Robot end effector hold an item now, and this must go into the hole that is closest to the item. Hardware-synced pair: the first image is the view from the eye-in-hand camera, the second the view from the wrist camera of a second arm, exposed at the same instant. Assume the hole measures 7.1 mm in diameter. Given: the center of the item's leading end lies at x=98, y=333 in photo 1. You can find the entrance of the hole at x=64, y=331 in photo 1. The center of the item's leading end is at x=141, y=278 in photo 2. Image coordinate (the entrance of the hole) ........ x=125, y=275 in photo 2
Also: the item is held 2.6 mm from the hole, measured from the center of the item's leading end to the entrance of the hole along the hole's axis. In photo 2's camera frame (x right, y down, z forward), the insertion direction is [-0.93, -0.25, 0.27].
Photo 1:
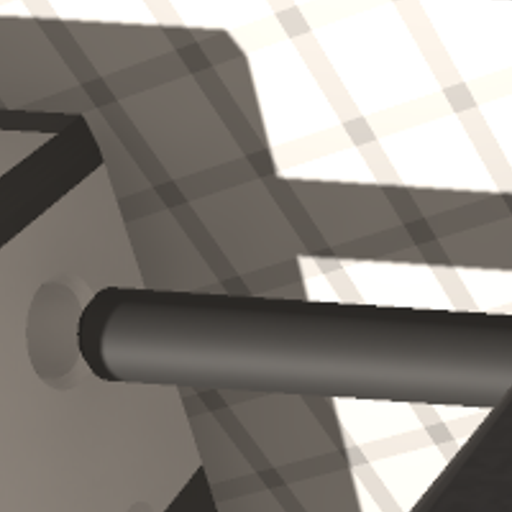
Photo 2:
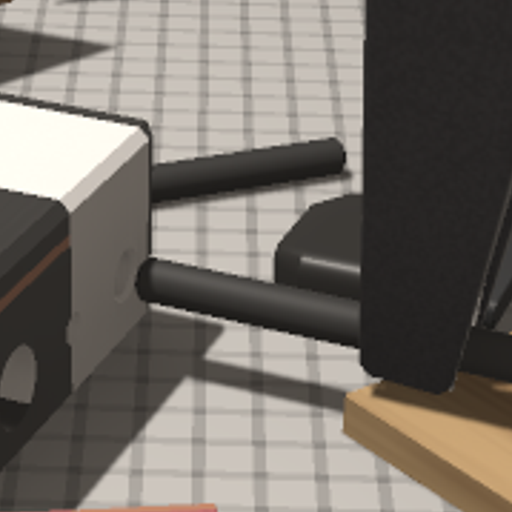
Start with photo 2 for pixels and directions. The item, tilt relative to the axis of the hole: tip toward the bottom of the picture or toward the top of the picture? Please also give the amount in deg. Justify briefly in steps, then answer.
Tip at x=141, y=278
50 mm back along its center line: x=456, y=346
If it were straight, that would be at x=456, y=345
The difference has a component of 1.3 px toward the bottom of the picture
At about 6.99 px/mm, that's 1.3 / 6.99 = 0.2 mm
Its back end leans asin(0.2 / 50) = 0° that way
=> 0°
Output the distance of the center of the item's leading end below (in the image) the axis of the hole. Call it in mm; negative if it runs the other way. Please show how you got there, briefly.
Tip at x=141, y=278, hole at x=125, y=275
Gap along the axis ≈ 2.6 mm
Pushed straight in, it lands at x=125, y=274
Its miss has a component of 0.4 px toward the top of the picture
Scale that way ≈ 6.65 px/mm
Offset = 0.4 / 6.65 = 0.1 mm
=> -0.1
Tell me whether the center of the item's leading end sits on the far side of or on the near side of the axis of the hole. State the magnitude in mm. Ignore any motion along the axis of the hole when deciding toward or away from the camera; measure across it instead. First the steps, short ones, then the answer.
Photo 2: tip at x=141, y=278, hole at x=125, y=275
Photo 1: tip at x=98, y=333, hole at x=64, y=331
Let g be the gap along the axis, d the offset away from photo 2's camera, and s the offset downward in photo 2
s ≈ -0.1 mm
In photo 2 it looks 2.4 mm out along the axis: 0.94 g + 0.35 d = 2.4
In photo 1 it looks 0.0 mm across the axis (down is positive): -0.99 d - 0.1 s = 0.0
Solving: g = 2.5 mm, d = 0.0 mm
=> 0.0 mm
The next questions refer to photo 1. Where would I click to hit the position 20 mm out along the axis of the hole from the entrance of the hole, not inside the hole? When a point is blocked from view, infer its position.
x=331, y=350
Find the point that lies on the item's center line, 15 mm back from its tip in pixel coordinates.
x=299, y=347
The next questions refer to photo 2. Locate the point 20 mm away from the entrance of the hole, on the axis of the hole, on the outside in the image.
x=247, y=301
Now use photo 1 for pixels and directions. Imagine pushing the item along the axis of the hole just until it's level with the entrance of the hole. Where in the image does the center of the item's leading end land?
x=64, y=330
